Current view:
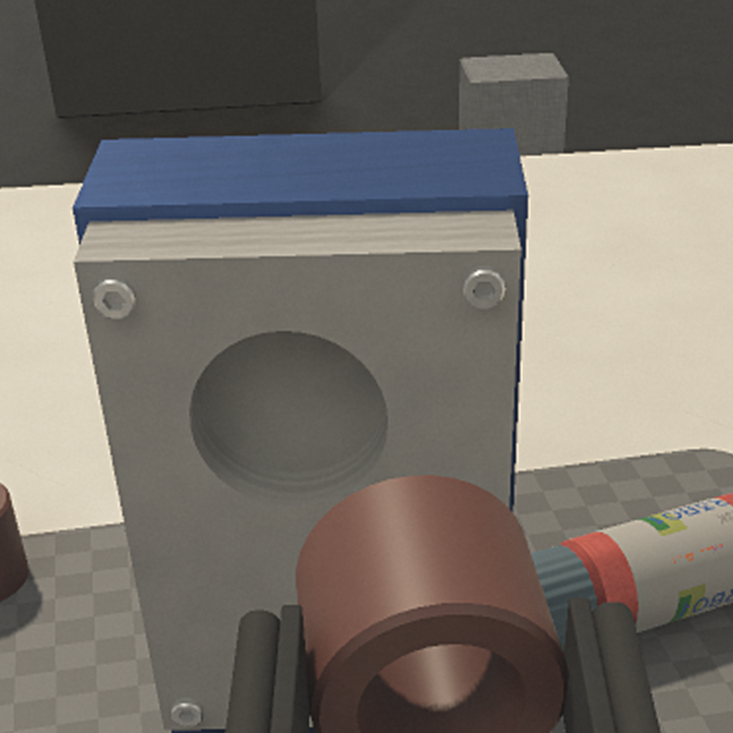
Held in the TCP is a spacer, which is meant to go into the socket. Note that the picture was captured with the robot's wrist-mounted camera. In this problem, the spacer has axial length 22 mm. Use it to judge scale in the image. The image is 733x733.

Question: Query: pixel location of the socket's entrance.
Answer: [289, 423]
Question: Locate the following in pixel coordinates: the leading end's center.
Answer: [412, 573]
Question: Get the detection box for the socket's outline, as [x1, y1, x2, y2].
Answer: [189, 331, 387, 505]
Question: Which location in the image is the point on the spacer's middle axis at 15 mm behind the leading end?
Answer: [431, 660]
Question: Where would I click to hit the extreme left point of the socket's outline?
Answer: [189, 418]
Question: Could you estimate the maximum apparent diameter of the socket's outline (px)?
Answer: 199
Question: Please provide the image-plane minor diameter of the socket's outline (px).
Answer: 173
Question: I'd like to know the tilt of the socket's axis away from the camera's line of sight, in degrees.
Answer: 31
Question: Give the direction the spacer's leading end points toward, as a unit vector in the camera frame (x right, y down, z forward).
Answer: [-0.12, -0.69, 0.71]
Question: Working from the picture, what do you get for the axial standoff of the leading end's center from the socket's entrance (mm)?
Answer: 68.5
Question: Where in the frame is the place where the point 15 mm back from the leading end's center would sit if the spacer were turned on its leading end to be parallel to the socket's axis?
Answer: [415, 657]
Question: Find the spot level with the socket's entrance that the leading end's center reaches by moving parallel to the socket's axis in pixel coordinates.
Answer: [403, 306]
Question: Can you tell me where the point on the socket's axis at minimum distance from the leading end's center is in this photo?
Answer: [261, 703]
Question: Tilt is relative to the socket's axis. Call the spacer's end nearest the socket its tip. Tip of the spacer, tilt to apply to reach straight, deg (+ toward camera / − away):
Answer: -2°
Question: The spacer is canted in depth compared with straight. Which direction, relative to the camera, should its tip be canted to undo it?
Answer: Away from the camera
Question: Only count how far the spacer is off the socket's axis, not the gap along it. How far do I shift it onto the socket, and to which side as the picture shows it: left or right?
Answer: 17.6 mm to the left
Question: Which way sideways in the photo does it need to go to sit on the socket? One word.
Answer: left
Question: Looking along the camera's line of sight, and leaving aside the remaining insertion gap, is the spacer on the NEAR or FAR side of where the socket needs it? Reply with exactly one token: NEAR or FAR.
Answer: NEAR
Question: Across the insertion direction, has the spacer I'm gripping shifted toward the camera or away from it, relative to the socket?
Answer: It has shifted toward the camera.
